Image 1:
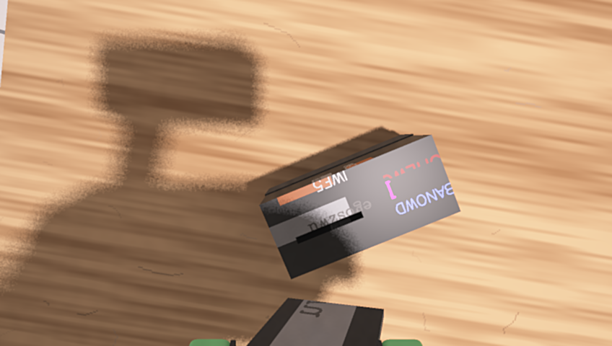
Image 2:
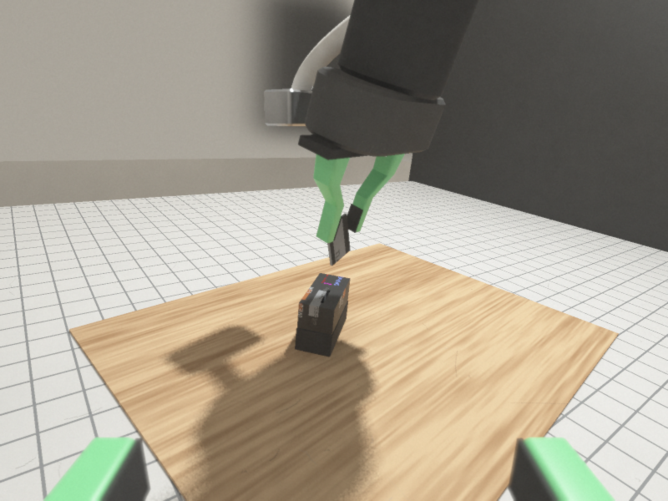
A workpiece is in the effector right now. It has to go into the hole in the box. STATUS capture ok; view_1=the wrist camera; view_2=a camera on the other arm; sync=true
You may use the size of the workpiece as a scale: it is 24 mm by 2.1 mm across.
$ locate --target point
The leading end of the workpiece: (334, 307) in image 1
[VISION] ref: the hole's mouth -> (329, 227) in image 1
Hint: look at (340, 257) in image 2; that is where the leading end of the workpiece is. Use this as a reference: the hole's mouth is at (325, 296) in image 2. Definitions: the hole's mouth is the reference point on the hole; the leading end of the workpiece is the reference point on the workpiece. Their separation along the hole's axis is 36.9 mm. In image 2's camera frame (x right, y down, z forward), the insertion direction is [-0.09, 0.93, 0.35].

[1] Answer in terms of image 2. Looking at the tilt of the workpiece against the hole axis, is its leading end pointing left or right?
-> right
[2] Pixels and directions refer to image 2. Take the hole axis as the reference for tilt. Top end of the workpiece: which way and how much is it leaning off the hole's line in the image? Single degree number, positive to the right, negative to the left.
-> -11°
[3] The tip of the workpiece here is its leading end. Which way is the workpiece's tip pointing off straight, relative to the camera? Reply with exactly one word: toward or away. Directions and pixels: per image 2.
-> away
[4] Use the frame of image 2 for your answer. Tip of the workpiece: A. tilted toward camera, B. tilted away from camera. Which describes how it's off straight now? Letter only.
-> B
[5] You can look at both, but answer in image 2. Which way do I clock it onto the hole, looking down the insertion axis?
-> Counterclockwise
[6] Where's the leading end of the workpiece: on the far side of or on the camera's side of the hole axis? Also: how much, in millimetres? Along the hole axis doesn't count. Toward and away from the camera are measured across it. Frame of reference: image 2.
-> camera's side, 7.0 mm
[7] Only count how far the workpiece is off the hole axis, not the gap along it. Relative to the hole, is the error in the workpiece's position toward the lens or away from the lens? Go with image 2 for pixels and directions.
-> Toward the lens
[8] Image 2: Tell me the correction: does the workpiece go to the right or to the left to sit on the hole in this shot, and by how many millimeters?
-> To the left, 8.7 millimeters
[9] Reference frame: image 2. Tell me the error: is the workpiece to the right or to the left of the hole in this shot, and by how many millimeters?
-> To the right, 8.7 millimeters
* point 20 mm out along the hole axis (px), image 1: (333, 243)
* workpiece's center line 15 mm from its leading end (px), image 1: (319, 335)
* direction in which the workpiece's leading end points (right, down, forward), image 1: [0.27, -0.05, 0.96]
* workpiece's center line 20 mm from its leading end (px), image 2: (338, 234)
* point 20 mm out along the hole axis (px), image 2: (327, 273)
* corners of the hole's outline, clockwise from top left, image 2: (327, 289), (330, 290), (323, 303), (320, 302)
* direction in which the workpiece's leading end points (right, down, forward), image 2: [0.11, 0.84, 0.53]
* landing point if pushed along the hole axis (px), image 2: (336, 301)
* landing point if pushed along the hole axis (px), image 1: (326, 259)
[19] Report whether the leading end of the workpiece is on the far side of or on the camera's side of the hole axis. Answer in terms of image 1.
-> far side
